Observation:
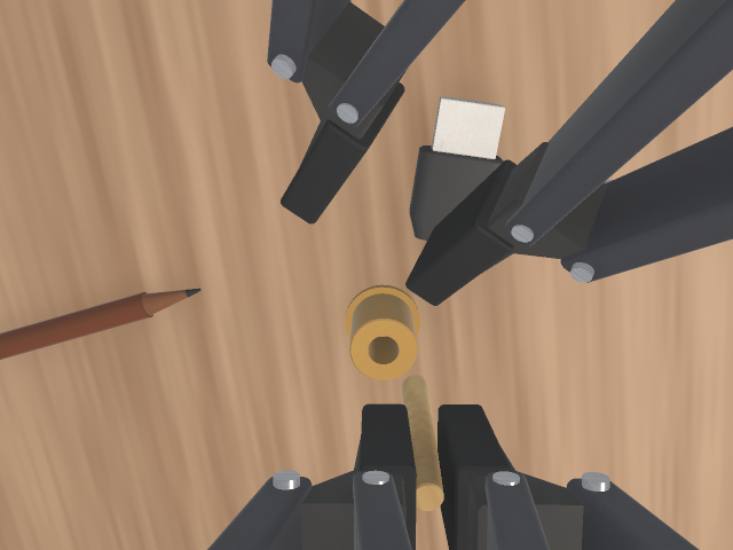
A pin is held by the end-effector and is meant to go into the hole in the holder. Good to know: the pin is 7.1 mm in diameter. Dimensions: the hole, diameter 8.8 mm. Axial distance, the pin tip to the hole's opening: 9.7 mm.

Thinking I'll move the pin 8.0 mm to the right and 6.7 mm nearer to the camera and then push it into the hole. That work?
Not yet. That move goes the wrong way. Shift the pin 8.0 mm to the left and 6.7 mm nearer to the camera. Then guide it straight in.
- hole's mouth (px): (383, 350)
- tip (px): (415, 385)
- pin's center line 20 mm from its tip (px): (419, 426)
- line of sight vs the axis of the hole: 25 degrees
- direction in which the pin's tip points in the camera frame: [0.01, -0.35, 0.94]
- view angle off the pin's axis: 29 degrees
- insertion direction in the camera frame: [0.01, -0.32, 0.95]
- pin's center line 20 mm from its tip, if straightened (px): (419, 424)
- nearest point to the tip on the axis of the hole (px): (383, 365)
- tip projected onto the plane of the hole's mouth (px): (413, 369)
